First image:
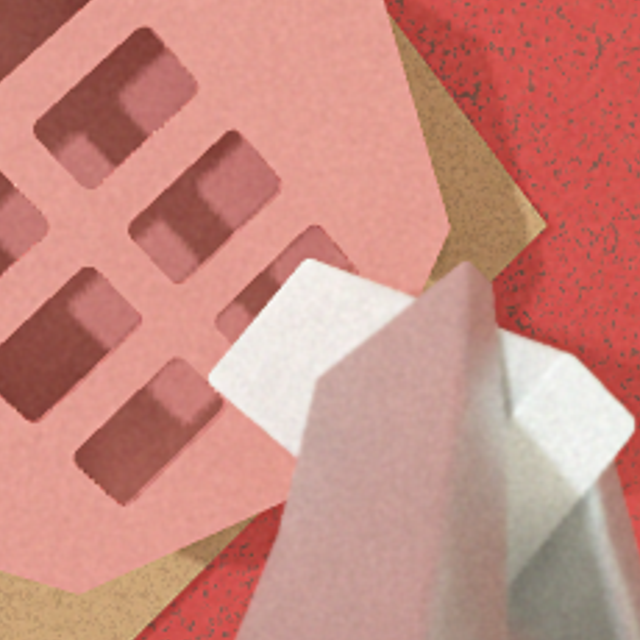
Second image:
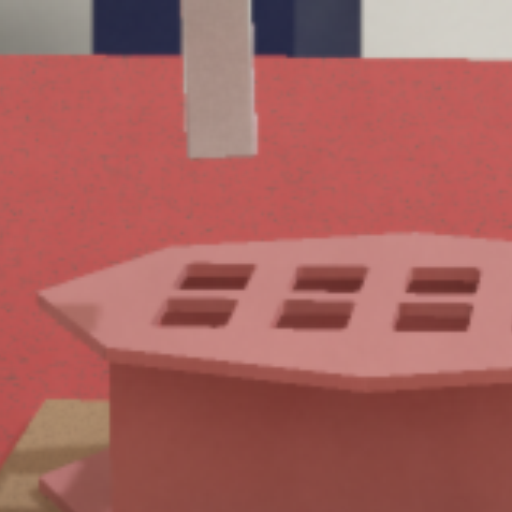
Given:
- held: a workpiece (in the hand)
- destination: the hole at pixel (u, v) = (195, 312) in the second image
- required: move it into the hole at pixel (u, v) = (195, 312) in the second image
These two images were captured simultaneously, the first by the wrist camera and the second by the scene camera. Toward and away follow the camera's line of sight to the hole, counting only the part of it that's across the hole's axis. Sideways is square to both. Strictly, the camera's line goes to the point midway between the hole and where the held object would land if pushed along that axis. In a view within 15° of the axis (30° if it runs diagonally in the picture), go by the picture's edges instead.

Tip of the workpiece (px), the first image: (285, 341)
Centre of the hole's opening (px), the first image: (288, 298)
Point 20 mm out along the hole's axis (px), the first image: (329, 315)
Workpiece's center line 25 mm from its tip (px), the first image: (353, 382)
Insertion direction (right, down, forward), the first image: [-0.37, -0.21, 0.91]
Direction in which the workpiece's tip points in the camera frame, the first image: [-0.39, -0.24, 0.89]
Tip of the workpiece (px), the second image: (221, 148)
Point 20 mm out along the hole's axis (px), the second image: (195, 186)
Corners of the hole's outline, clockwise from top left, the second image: (165, 297), (240, 298), (225, 327), (148, 326)
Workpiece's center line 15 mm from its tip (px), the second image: (217, 52)
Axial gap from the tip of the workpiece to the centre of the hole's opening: 24.7 mm
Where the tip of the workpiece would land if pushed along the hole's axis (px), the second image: (220, 303)
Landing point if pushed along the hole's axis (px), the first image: (239, 317)
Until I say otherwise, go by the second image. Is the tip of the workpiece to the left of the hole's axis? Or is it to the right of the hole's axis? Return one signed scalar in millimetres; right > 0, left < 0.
4.1
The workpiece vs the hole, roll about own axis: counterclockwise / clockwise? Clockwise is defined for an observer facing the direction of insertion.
Counterclockwise
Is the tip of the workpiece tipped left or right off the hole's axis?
Right
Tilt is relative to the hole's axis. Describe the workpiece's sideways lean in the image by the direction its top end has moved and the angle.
Left, 3°
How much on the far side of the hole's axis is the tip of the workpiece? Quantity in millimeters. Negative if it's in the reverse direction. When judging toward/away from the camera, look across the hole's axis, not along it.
7.3
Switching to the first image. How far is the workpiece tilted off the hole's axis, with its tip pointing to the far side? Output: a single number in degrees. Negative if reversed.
-2
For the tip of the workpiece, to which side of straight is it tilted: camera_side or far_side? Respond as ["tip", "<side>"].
["tip", "camera_side"]
